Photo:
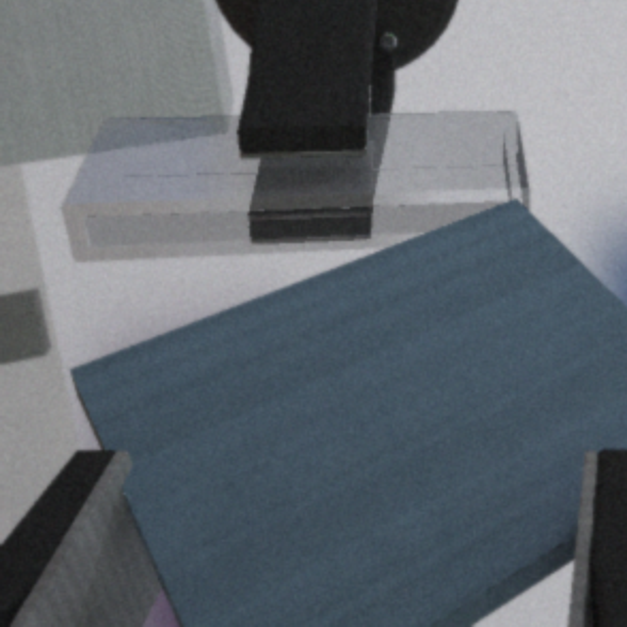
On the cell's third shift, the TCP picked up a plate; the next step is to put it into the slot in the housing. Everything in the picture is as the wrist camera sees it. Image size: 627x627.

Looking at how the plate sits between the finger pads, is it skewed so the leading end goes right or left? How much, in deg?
40° left
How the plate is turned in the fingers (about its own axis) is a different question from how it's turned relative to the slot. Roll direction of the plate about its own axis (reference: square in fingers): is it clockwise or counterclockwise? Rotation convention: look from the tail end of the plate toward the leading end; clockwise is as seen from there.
Clockwise
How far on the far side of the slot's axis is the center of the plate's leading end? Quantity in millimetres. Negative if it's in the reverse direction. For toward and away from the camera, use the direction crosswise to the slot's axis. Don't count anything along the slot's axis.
-6.8
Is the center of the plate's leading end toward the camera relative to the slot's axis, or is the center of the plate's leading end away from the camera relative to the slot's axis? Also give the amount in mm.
6.8 mm toward
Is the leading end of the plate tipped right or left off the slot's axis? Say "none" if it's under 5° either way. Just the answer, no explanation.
Left
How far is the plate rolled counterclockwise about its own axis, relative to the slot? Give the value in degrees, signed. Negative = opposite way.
+1
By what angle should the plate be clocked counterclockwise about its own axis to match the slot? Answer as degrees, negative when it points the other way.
-1
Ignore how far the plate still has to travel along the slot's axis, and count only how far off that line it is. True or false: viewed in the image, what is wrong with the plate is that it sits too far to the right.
True
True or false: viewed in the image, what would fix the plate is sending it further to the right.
False
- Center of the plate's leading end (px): (322, 284)
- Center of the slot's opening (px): (309, 223)
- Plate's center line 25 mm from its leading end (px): (399, 390)
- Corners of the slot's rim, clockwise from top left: (83, 218), (513, 202), (512, 229), (90, 247)
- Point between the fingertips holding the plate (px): (370, 510)
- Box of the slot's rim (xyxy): [83, 202, 513, 247]
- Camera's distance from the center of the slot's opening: 19.3 cm
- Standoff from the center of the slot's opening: 23.8 mm
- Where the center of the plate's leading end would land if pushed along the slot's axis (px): (332, 194)
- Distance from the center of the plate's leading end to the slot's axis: 7.5 mm
